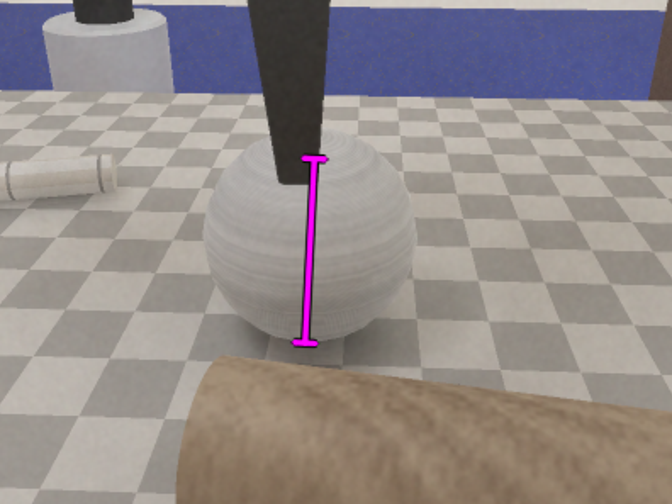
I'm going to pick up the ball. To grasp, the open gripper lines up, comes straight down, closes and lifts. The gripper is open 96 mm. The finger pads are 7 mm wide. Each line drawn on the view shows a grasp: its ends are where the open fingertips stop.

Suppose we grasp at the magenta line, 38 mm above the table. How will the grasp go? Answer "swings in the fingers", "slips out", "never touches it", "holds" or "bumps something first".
holds
